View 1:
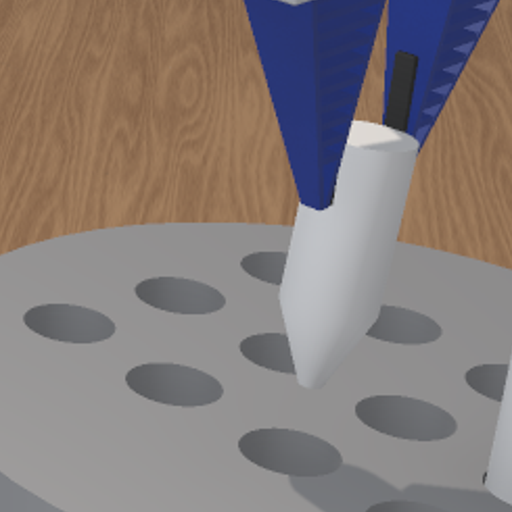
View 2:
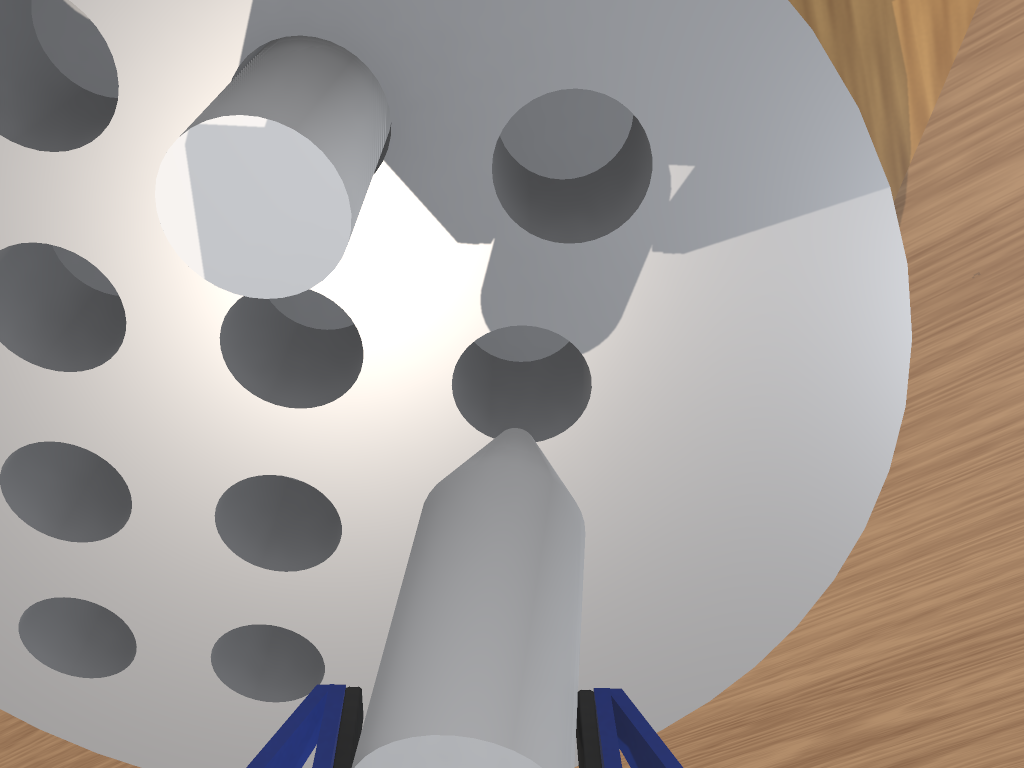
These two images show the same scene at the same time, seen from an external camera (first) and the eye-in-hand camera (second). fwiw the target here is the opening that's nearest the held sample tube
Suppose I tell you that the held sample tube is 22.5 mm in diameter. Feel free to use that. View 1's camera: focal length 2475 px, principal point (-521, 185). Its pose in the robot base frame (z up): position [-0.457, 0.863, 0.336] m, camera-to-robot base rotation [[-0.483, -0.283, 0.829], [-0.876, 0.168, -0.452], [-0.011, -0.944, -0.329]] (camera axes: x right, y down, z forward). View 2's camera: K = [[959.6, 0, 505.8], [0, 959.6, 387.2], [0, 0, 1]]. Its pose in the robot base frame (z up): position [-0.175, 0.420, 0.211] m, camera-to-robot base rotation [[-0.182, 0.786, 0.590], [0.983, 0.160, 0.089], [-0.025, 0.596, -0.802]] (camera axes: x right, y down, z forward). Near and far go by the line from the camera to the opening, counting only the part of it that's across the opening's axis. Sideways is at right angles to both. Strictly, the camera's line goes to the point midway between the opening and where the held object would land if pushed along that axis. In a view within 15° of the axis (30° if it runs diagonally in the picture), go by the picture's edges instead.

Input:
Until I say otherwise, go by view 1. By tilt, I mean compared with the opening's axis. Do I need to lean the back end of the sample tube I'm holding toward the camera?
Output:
Yes.
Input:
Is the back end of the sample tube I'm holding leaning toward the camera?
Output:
No.
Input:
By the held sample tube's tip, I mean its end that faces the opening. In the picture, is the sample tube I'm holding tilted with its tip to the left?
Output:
Yes
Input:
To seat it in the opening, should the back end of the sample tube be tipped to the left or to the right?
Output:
left
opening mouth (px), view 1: (290, 452)
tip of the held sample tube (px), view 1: (310, 384)
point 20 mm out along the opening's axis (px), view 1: (302, 377)
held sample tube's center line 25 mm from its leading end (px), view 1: (332, 286)
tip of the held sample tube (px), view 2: (516, 443)
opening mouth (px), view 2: (521, 386)
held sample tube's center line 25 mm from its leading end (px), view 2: (498, 553)
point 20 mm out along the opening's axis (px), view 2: (521, 457)
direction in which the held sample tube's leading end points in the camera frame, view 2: [0.10, -0.53, 0.84]
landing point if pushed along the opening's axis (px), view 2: (516, 378)
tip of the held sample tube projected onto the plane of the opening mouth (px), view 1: (298, 453)
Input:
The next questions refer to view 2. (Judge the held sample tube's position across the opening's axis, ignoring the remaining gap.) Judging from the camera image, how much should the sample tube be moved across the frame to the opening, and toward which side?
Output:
1 mm toward the right
